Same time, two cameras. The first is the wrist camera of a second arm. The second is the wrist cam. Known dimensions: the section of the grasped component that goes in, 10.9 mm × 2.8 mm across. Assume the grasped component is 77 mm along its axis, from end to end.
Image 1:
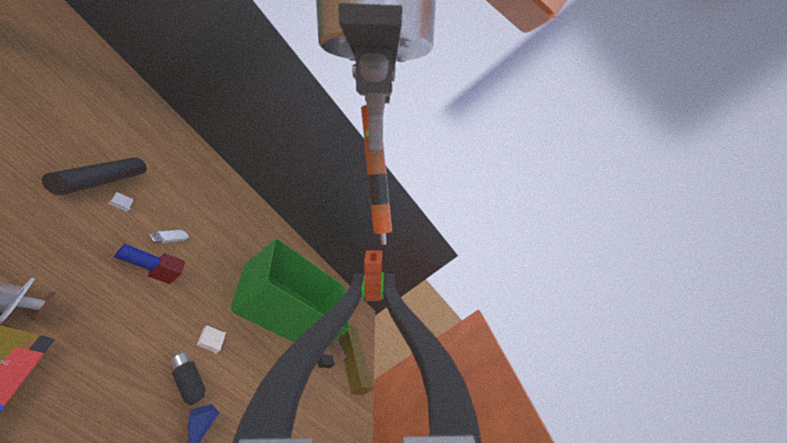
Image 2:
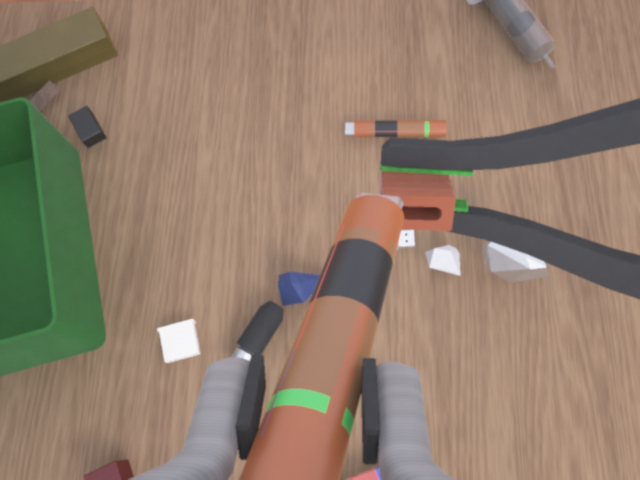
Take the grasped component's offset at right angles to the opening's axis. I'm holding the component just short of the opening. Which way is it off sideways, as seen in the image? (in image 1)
Right.
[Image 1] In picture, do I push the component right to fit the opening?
No
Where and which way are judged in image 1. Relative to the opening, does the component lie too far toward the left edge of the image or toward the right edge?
It lies too far toward the right edge.
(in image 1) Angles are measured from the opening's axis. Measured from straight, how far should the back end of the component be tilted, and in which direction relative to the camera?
10°, toward the camera
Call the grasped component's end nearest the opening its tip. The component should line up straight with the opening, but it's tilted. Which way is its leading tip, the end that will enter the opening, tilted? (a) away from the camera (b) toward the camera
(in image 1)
b
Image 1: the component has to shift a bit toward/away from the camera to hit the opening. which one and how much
toward, 9.4 mm
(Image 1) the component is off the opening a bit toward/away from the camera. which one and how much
away, 9.4 mm
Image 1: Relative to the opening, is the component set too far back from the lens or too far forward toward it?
Too far back from the lens, 9.4 mm.
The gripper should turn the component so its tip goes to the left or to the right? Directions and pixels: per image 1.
So the tip goes to the left.
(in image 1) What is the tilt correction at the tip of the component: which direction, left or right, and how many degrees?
Left, 6°
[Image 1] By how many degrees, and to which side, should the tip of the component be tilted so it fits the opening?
6° to the left
